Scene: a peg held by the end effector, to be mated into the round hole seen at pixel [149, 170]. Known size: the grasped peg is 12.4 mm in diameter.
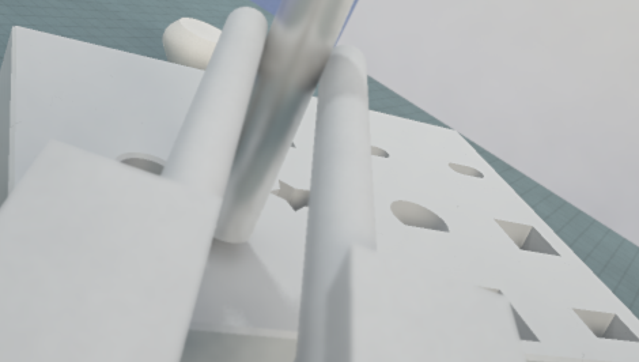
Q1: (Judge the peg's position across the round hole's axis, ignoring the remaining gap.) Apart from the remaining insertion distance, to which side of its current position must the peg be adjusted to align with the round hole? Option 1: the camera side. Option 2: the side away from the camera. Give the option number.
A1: 2
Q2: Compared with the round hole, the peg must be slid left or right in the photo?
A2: Left
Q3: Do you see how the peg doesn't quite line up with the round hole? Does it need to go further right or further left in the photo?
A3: It needs to go further left.
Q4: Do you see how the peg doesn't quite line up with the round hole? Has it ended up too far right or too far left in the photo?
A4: It's ended up too far right.
